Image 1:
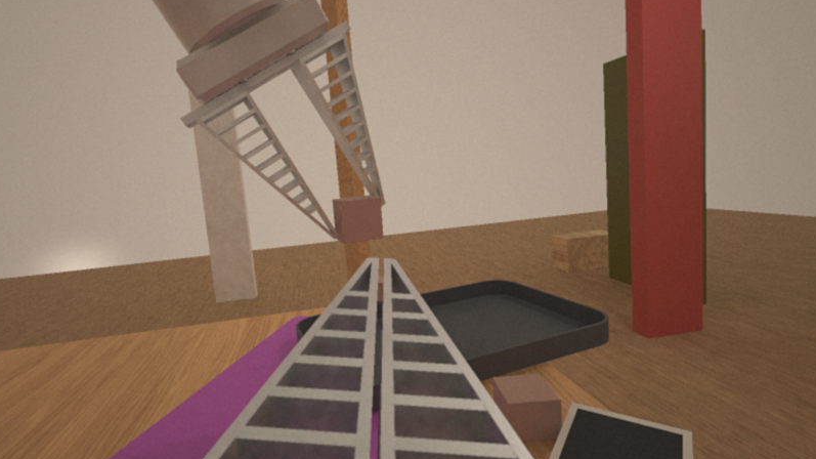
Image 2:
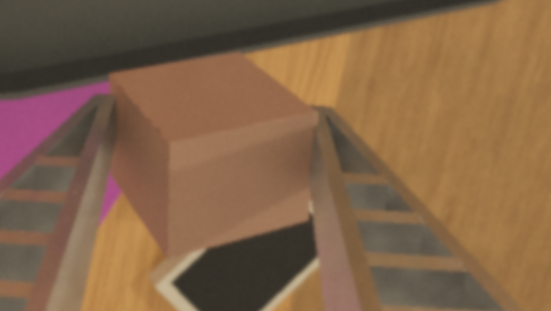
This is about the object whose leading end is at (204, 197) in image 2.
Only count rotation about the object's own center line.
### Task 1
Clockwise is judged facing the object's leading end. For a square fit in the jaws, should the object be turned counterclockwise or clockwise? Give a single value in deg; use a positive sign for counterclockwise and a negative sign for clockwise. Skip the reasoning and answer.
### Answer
28

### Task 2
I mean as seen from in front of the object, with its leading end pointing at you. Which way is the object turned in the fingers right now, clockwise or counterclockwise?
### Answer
Clockwise

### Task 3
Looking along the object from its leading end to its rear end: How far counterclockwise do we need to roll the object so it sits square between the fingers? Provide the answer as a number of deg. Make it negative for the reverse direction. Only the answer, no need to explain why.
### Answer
28

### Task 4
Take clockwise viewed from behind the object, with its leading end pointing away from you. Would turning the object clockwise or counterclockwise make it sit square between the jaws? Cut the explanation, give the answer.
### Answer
Clockwise
